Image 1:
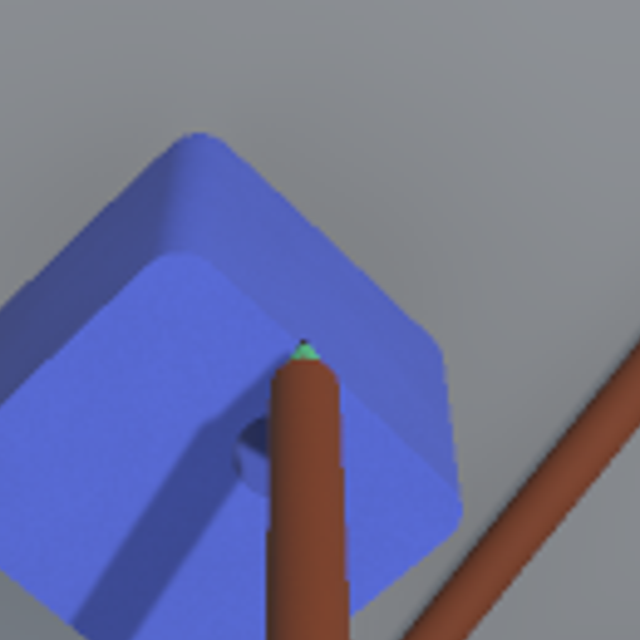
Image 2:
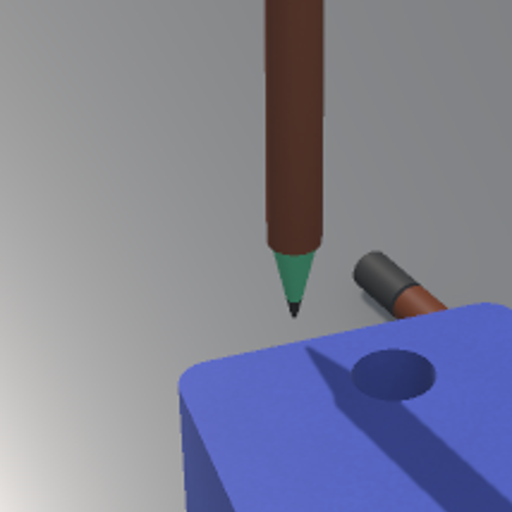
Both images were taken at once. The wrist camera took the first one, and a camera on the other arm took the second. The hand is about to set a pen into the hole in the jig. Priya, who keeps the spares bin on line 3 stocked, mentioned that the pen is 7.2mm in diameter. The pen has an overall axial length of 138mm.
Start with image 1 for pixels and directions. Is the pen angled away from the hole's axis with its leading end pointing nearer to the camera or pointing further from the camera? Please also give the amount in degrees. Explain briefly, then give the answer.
Leading end at (304, 342)
50 mm back along its center line: (307, 569)
If it were straight, that would be at (301, 561)
The difference has a component of 8.5 px further from the camera
At about 9.89 px/mm, that's 8.5 / 9.89 = 0.9 mm
Its tail end leans asin(0.9 / 50) = 1° that way, so its leading end points nearer to the camera
Answer: nearer, 1°

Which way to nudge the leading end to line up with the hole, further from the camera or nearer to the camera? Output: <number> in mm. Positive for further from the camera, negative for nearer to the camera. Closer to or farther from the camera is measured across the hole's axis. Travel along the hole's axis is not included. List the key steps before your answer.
Image 1: leading end at (304, 342), hole at (282, 457)
Image 2: leading end at (294, 316), hole at (393, 374)
Let g be the gap along the axis, d the offset away from image 1's camera, and s the offset to the right in image 1
s ≈ 2.1 mm
In image 1 it looks -12.5 mm out along the axis: 0.43 g + 0.9 d - 0.01 s = -12.5
In image 2 it looks 7.5 mm out along the axis: 0.8 g - 0.25 d + 0.55 s = 7.5
Solving: g = 3.1 mm, d = -15.4 mm
Answer: 15.4

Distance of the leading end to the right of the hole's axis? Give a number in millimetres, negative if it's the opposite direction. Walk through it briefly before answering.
Leading end at (304, 342), hole at (282, 457)
Gap along the axis ≈ 3.1 mm
Pushed straight in, it lands at (304, 331)
Its miss has a component of 19.3 px to the right
Scale that way ≈ 9.14 px/mm
Offset = 19.3 / 9.14 = 2.1 mm
Answer: 2.1

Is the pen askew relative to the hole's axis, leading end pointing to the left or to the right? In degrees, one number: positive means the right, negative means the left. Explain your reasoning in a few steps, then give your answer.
Leading end at (304, 342)
50 mm back along its center line: (307, 569)
If it were straight, that would be at (301, 561)
The difference has a component of 5.3 px to the right
At about 11.41 px/mm, that's 5.3 / 11.41 = 0.5 mm
Its tail end leans asin(0.5 / 50) = 1° that way, so its leading end points to the left
Answer: -1
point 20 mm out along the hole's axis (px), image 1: (280, 539)
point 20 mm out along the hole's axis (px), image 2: (394, 245)
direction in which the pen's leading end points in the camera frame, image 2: [-0.04, 0.85, 0.52]
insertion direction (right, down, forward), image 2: [-0.02, 0.85, 0.52]
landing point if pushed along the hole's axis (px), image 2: (294, 335)
